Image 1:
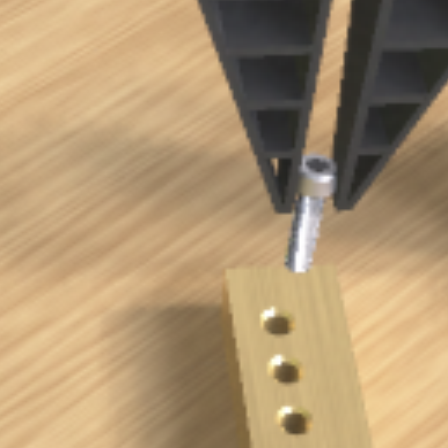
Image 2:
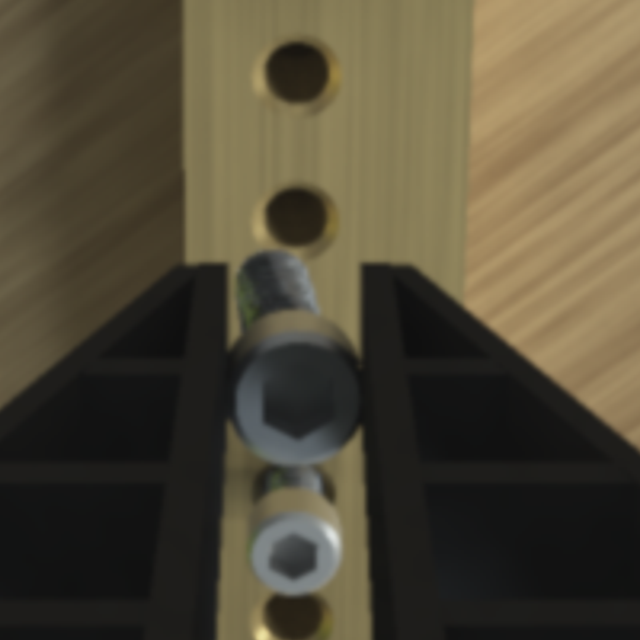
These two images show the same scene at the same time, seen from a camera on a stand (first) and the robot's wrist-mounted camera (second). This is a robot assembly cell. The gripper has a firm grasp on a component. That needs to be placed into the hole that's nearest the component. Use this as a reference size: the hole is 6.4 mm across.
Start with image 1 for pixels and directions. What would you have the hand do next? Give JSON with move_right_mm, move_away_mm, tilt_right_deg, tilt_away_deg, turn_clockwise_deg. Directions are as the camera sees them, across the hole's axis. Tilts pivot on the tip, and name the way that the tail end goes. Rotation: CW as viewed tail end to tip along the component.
{"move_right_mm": 1.2, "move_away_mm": 3.4, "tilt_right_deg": -2, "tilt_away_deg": -9, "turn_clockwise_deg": 0}

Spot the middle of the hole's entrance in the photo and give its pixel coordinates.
[286, 370]

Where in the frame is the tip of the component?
[297, 265]

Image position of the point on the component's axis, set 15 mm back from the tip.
[307, 211]

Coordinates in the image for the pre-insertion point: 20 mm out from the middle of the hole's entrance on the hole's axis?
[294, 316]

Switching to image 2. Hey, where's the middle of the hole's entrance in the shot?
[296, 76]

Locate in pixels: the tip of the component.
[271, 283]

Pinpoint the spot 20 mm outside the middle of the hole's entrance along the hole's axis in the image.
[297, 151]

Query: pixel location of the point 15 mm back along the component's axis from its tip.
[284, 342]

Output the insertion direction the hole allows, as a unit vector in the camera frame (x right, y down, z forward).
[0.00, -0.30, 0.95]

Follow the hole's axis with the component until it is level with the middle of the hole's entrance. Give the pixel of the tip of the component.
[276, 105]

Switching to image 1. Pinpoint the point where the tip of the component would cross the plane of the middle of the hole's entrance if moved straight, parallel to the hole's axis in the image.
[279, 380]
